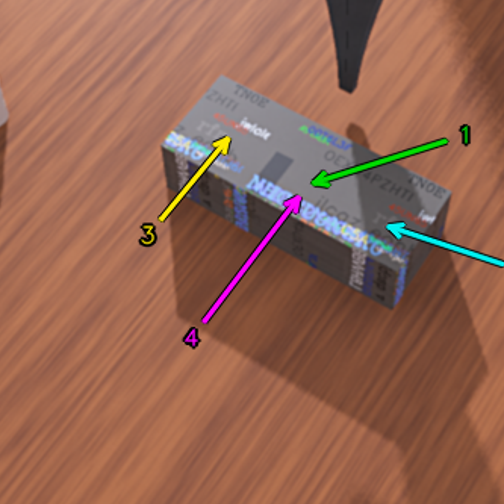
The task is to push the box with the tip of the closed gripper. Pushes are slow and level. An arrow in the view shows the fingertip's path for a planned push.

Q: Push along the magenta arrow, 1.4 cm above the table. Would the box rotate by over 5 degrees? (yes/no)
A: no
